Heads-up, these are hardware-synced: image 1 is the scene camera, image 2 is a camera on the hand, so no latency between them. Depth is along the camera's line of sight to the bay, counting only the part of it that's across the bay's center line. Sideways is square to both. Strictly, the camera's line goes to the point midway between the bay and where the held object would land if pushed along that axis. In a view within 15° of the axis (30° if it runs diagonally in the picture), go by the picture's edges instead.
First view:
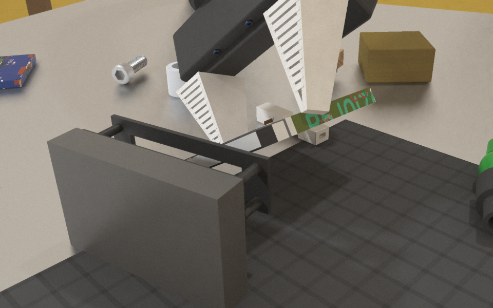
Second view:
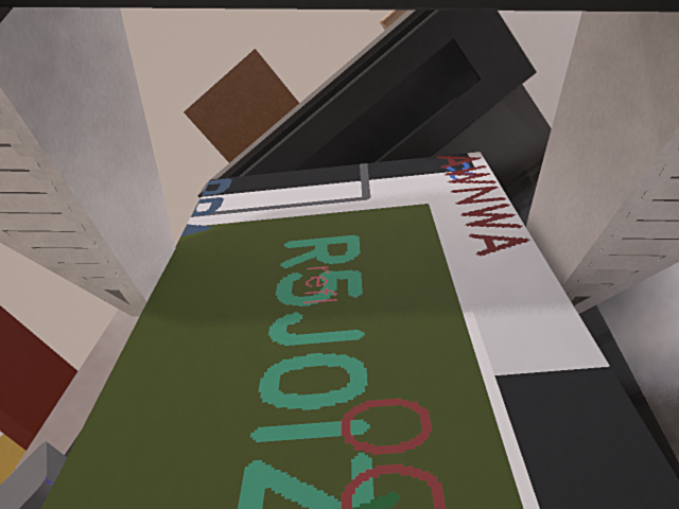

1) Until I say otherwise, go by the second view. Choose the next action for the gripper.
Tilt the grasped book's tail end 3.9° to the right and 10.2° toward the top of the picture, pivoting on its leading end. Turn it 32.3° anticlockwise, as seen from its tail end. Move the grasped book 0.0055 m to the right and 0.0071 m toward the top of the picture. Then push it straight in.
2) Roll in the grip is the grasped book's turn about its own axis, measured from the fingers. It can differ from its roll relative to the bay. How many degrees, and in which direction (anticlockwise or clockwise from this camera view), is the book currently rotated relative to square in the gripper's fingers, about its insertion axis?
6.5°, anticlockwise
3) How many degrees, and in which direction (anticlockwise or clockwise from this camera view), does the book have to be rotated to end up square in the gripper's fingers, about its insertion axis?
6.5°, clockwise
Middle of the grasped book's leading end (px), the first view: (217, 155)
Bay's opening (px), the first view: (187, 159)
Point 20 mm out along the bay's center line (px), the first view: (210, 143)
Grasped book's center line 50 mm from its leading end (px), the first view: (278, 131)
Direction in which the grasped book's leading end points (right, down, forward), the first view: [-0.67, 0.28, -0.69]
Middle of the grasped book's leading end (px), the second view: (345, 183)
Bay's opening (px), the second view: (361, 145)
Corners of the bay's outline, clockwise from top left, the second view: (247, 208), (453, 38), (481, 79), (278, 242)
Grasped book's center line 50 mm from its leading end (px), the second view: (346, 295)
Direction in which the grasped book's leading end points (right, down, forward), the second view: [0.00, -0.51, 0.86]
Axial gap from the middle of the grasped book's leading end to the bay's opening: 0.0138 m
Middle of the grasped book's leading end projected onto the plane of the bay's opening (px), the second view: (341, 171)
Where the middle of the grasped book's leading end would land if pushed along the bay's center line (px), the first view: (201, 167)
